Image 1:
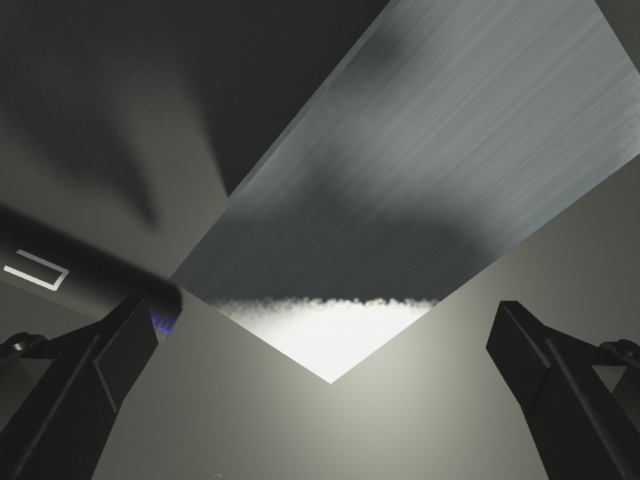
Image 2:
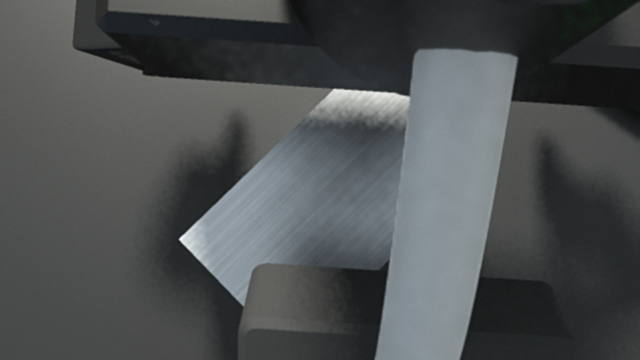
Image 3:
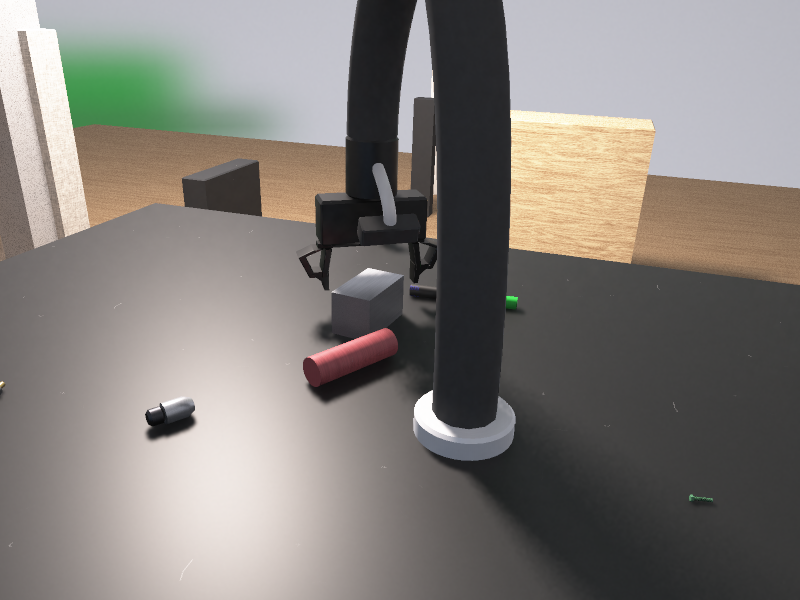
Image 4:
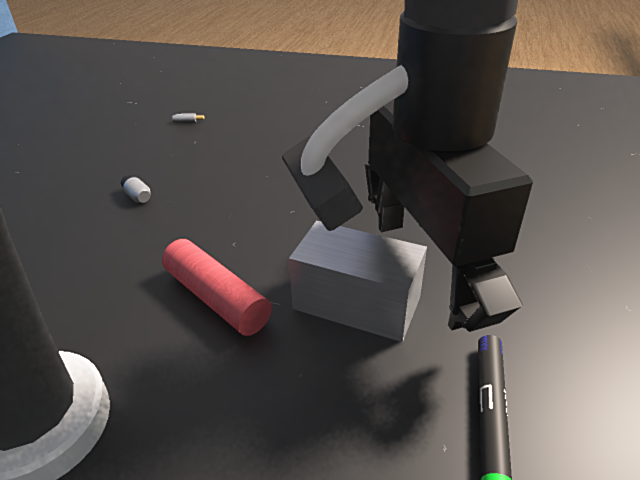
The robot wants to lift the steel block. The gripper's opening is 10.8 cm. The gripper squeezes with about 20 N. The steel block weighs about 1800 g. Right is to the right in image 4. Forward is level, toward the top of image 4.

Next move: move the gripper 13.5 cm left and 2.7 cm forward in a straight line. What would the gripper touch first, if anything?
The steel block
